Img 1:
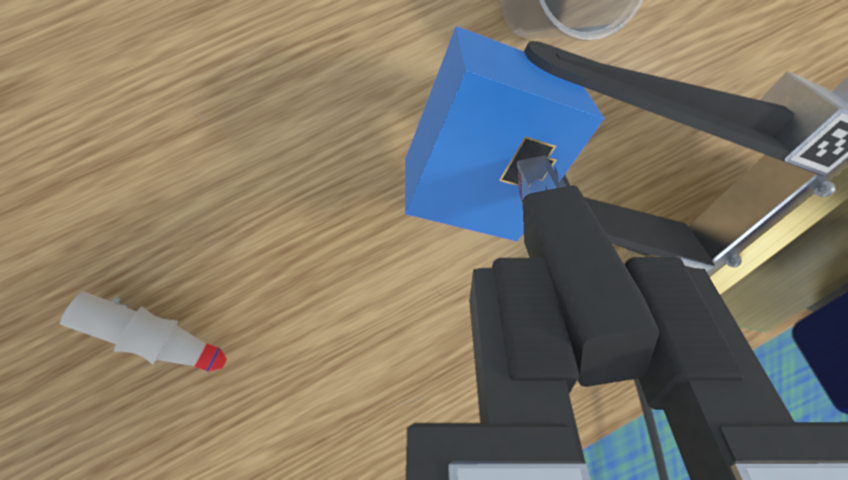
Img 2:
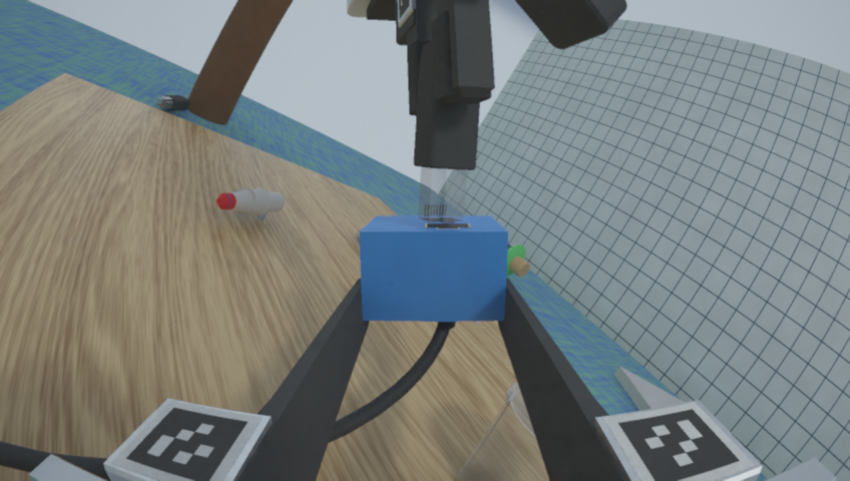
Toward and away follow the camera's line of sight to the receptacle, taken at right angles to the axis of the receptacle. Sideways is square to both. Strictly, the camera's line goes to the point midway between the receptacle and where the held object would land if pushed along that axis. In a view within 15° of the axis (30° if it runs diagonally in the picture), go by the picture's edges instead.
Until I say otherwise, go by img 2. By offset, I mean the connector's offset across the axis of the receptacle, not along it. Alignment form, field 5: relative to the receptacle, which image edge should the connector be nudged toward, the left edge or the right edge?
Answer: Right edge
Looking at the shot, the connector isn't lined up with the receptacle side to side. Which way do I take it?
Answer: Right
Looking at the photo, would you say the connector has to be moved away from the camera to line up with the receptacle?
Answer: Yes
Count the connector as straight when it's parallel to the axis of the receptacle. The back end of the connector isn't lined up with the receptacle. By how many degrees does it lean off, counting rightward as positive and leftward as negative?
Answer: +4°
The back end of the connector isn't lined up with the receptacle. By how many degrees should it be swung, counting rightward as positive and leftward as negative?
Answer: -4°
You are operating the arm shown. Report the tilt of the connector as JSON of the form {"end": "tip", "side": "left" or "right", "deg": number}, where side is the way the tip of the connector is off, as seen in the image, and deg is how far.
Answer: {"end": "tip", "side": "left", "deg": 4}
